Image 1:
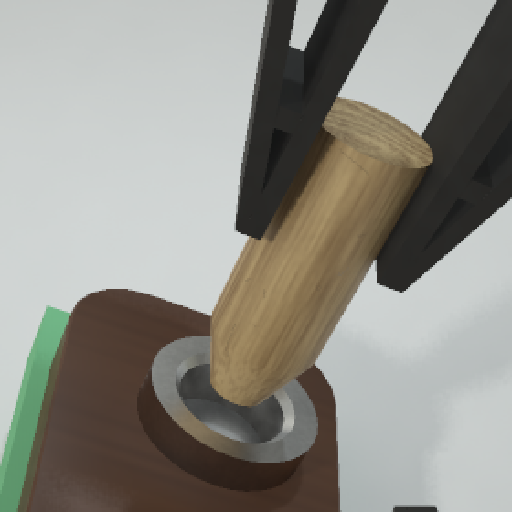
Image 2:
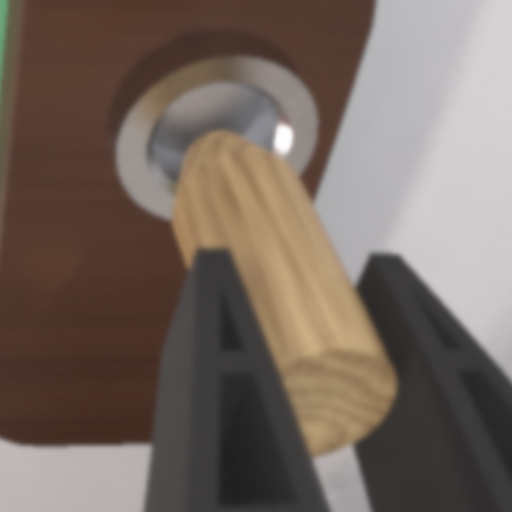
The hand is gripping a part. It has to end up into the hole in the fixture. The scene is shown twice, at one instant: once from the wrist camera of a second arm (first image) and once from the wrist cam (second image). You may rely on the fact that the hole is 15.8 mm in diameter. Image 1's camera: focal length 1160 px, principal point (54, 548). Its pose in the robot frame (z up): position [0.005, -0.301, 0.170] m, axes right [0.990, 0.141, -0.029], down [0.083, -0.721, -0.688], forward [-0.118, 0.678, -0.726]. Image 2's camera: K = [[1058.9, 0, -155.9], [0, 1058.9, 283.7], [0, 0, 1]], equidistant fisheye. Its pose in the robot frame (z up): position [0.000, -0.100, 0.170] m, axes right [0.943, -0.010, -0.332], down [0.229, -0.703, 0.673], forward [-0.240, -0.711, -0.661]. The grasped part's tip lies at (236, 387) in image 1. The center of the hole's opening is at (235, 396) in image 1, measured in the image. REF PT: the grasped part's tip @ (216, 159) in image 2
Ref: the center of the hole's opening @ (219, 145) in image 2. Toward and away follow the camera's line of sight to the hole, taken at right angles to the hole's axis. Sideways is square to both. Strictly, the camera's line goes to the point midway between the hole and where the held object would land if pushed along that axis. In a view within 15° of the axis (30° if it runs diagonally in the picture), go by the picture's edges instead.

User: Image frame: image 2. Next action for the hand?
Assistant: Swing the part's tail end 3 degrees away from the viewer, pivoting on its leading end. Shift the part 0.9 mm to the right. Then push it straight in.
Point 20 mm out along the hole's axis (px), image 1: (299, 283)
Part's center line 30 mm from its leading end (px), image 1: (338, 196)
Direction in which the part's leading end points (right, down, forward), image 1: [-0.30, 0.67, 0.68]
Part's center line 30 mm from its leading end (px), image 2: (293, 341)
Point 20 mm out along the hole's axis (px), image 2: (264, 263)
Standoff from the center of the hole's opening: 2.0 mm
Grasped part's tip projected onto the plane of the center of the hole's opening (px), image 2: (212, 148)
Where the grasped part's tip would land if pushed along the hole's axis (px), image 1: (230, 397)
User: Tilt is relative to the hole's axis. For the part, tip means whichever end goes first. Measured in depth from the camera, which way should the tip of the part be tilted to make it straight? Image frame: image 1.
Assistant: Away from the camera
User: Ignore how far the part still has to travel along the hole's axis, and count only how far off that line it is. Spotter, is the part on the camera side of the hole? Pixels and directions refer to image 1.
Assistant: Yes
